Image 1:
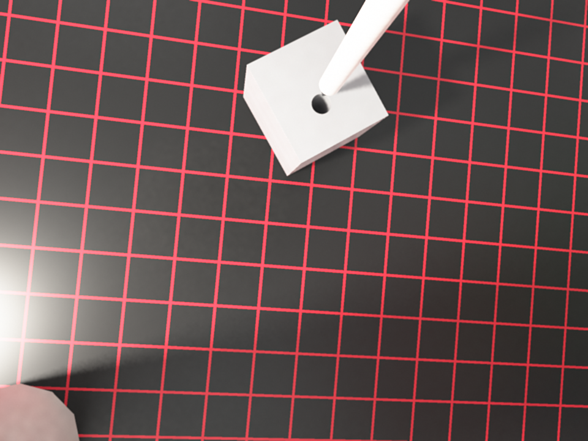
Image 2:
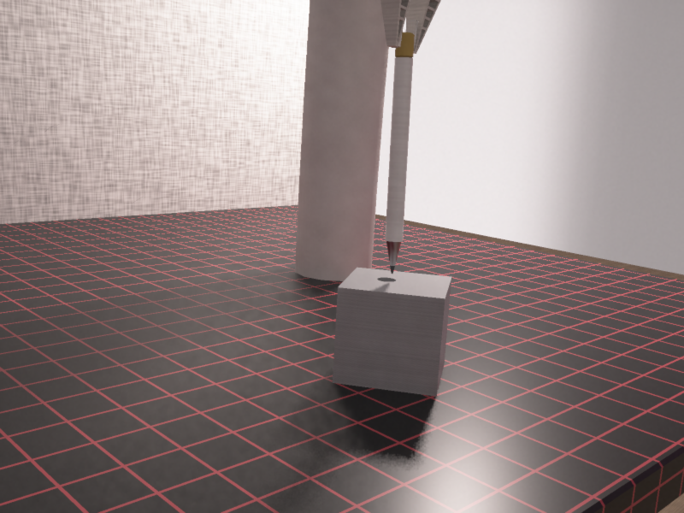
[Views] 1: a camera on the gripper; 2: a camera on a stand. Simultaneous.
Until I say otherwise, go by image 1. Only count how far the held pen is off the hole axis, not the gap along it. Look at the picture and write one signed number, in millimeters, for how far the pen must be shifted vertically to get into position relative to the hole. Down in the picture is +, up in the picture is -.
+4 mm

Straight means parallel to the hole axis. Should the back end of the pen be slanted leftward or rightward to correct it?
It should be slanted rightward.

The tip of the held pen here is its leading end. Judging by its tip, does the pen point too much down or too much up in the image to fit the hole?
up
